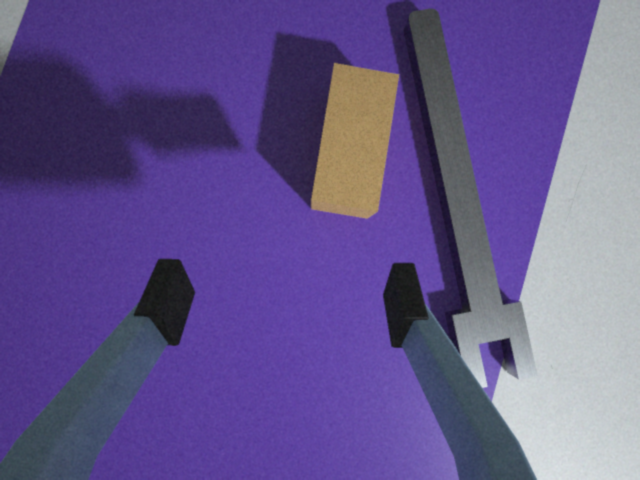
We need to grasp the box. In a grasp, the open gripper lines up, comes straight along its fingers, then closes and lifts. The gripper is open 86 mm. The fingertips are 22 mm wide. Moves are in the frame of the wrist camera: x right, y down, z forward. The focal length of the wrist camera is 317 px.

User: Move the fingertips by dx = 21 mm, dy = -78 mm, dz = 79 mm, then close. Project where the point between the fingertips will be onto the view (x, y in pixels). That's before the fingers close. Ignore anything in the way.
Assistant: [330, 149]

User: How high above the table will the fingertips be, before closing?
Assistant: 18 mm

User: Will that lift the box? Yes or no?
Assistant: Yes

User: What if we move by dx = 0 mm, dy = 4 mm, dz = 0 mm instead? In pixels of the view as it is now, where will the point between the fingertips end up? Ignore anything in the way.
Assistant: [288, 288]

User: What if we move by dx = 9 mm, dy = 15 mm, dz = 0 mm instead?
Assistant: [309, 312]

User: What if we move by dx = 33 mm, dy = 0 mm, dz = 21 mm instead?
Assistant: [357, 273]

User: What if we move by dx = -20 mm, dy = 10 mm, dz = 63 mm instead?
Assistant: [267, 281]

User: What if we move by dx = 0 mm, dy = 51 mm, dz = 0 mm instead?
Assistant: [288, 395]

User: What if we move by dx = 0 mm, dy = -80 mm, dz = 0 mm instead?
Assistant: [288, 93]

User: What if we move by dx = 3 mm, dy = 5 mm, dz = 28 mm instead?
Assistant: [300, 280]

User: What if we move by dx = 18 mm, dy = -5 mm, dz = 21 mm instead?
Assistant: [327, 262]
